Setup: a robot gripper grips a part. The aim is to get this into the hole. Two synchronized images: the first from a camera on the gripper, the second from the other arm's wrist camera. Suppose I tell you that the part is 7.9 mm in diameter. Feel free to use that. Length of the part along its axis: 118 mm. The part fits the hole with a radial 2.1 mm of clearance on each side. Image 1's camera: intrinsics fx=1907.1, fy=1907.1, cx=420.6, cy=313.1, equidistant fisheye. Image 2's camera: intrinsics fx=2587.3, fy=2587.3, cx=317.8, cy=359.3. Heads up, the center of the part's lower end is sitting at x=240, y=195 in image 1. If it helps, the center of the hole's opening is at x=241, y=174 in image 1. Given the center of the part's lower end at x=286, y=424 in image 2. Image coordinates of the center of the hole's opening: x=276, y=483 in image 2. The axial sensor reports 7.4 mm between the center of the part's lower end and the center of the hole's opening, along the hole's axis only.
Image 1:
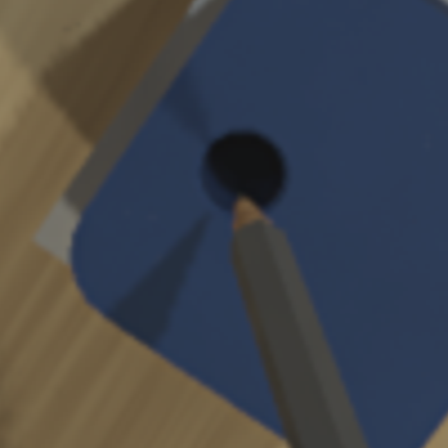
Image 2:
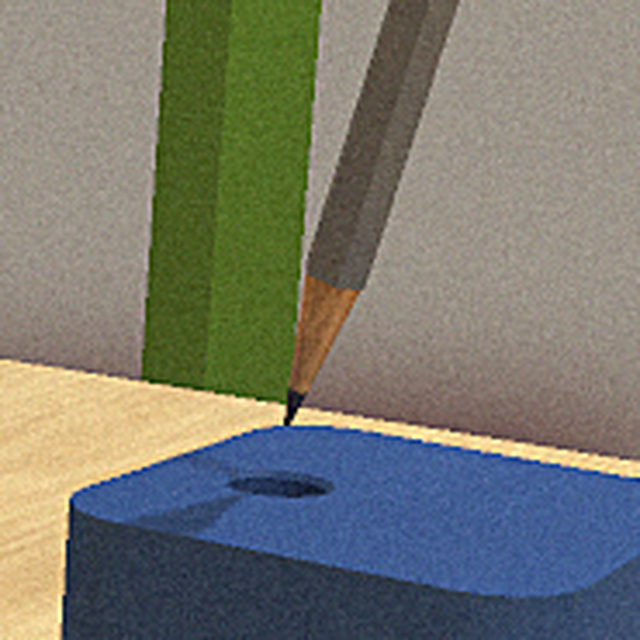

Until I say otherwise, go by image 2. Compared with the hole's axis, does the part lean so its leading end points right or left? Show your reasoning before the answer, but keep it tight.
Leading end at x=286, y=424
30 mm back along its center line: x=364, y=185
If it were straight, that would be at x=306, y=167
The difference has a component of 58.5 px right
At about 8.84 px/mm, that's 58.5 / 8.84 = 6.6 mm
Its back end leans asin(6.6 / 30) = 13° that way, so its leading end points left
Answer: Left
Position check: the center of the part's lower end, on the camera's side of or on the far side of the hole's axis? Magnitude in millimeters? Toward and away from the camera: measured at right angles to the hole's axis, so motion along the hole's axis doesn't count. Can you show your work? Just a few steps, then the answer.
Leading end at x=286, y=424, hole at x=276, y=483
Gap along the axis ≈ 7.4 mm
Pushed straight in, it lands at x=281, y=486
Its miss has a component of 3.0 px towards the camera
Scale that way ≈ 1.96 px/mm
Offset = 3.0 / 1.96 = 1.5 mm
Answer: 1.5 mm to the camera's side
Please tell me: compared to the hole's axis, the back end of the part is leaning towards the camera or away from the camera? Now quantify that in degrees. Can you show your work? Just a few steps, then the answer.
If it were straight, the part would be seen about 78° from end-on
It's seen about 71° from end-on
Its back end leans 78 - 71 = 7° towards the camera, so its leading end points away from the camera
Answer: 7 degrees towards
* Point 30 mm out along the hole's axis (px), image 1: x=223, y=217
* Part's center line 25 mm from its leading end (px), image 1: x=263, y=264
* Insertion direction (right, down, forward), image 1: [-0.01, -0.25, 0.97]
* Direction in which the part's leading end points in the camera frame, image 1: [-0.21, -0.41, 0.89]
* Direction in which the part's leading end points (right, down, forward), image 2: [-0.30, 0.91, 0.30]
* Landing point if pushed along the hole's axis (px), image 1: x=244, y=185
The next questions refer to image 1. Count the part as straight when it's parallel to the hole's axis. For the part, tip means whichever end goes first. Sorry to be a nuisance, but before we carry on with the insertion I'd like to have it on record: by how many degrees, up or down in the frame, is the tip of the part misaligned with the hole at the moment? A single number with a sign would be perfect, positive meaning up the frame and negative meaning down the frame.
+10°
